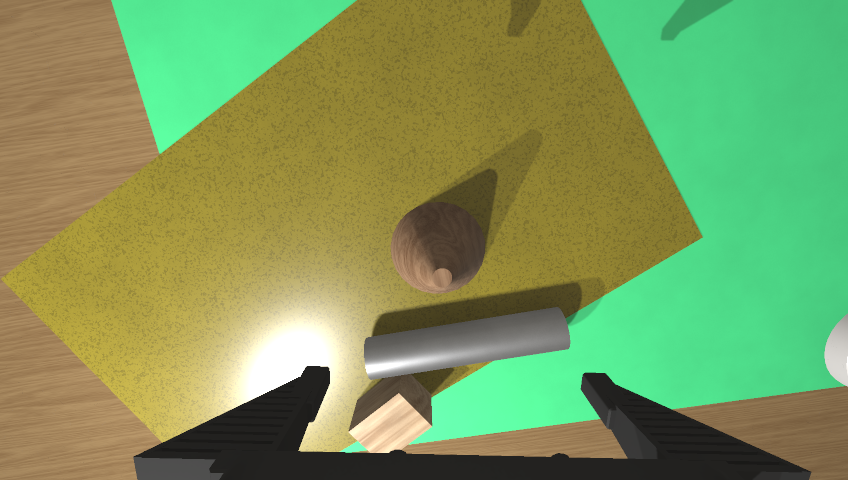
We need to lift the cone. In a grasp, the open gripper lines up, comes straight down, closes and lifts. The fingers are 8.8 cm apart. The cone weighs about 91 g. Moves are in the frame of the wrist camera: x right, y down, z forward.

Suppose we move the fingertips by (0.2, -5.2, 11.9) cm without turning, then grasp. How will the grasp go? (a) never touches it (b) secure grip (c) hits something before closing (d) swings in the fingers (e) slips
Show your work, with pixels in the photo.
Open fingertips: (379, 233) and (508, 236)
Their height above the table: 5.8 cm
Way in: clear.
Between the pads: nothing. They close 0.8 cm to the side of it.
Answer: a

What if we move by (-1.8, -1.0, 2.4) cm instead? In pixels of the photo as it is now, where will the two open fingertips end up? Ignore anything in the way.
(303, 329) and (513, 334)

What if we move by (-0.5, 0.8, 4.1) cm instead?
(343, 359) and (532, 363)

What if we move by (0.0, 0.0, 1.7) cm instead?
(341, 359) and (562, 364)

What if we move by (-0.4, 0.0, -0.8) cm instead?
(311, 384) and (578, 390)

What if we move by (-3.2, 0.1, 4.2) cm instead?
(284, 342) and (472, 346)

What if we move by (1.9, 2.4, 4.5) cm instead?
(393, 390) and (578, 395)

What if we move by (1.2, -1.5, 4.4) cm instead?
(380, 307) and (566, 311)
